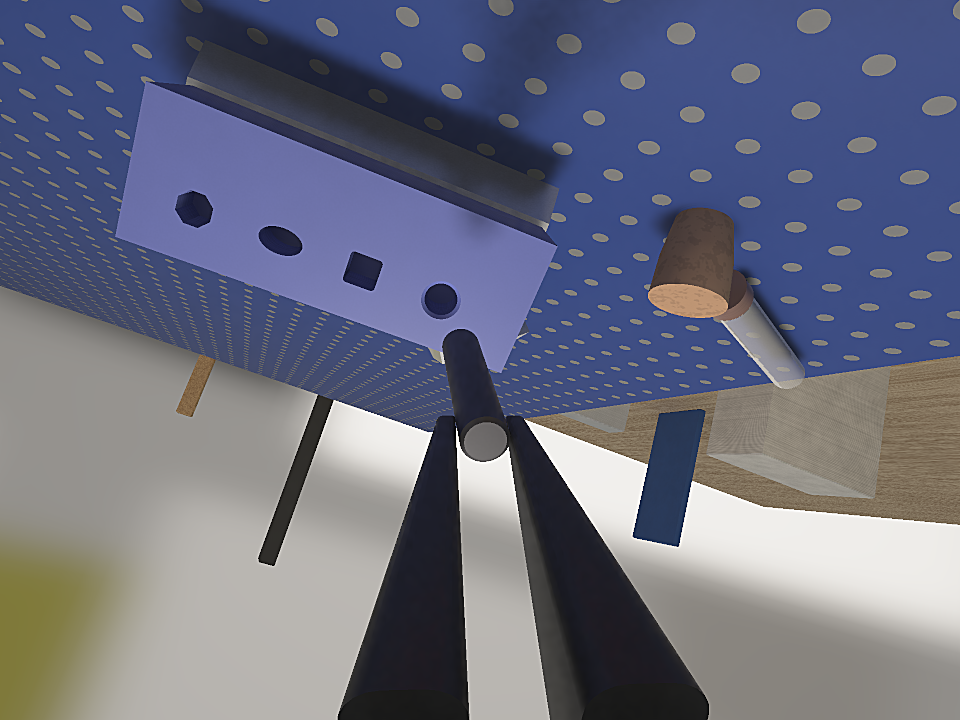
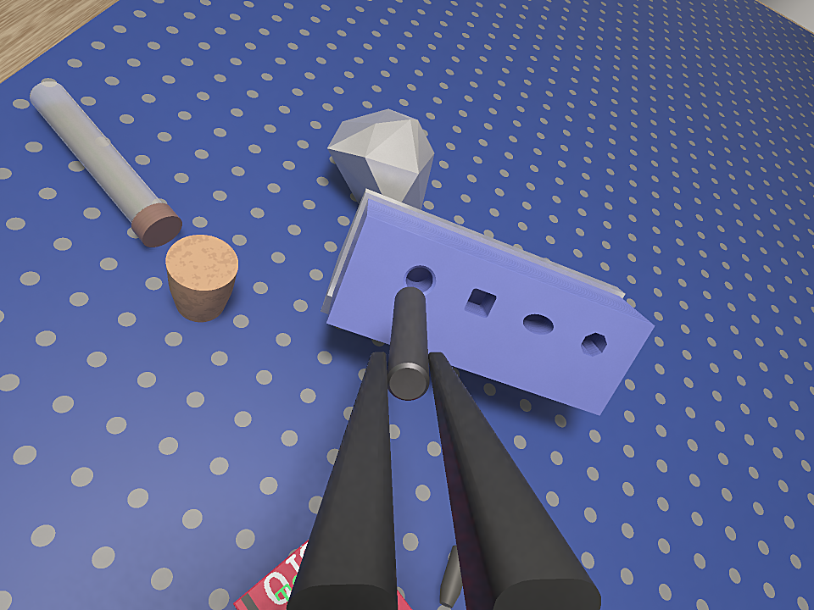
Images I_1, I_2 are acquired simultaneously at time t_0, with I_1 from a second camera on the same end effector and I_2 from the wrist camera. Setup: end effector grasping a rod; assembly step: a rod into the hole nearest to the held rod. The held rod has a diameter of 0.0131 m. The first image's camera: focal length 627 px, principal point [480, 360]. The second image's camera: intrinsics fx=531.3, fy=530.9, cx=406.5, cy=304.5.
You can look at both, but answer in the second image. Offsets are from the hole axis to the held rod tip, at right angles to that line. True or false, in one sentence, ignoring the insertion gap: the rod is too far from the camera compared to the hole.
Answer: False, it is not too far from the camera.

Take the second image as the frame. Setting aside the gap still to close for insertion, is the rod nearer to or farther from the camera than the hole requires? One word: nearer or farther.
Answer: nearer

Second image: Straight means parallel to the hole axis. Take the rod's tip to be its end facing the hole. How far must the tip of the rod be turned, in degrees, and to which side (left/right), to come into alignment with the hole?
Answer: 4 degrees, left

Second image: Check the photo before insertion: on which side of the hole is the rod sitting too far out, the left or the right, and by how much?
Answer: The left, 5.9 mm
